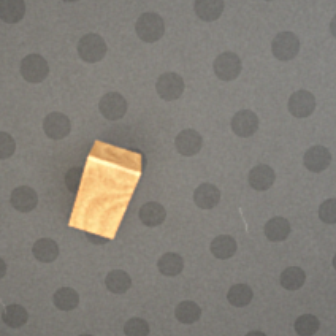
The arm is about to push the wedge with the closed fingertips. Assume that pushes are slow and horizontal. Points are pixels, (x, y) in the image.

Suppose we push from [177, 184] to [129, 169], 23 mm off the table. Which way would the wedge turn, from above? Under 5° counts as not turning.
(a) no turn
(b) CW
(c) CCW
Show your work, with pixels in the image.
In the image, it goes mostly left.
The center of mass is at [107, 184]. Projected to the push's height, it's at [106, 188].
The push's line passes above the center of mass.
Pushing left, above the center of mass, turns it counterclockwise.
Answer: c
